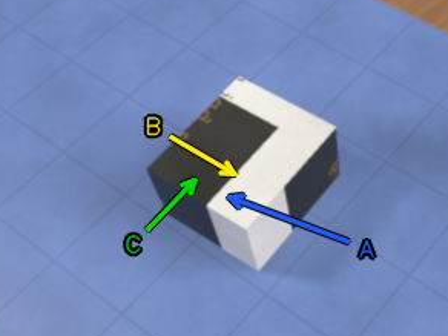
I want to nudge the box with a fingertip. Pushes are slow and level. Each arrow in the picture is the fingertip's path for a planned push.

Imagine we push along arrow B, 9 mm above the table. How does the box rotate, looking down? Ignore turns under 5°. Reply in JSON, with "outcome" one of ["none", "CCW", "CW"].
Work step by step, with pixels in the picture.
The push goes from [171, 137] to [234, 173].
In the picture, it goes mostly right.
The center of mass is at [248, 172]. Projected to the push's height, it's at [251, 183].
The push's line passes through the center of mass.
Pushing right, through the center of mass, slides it with almost no turn.
Answer: {"outcome": "none"}
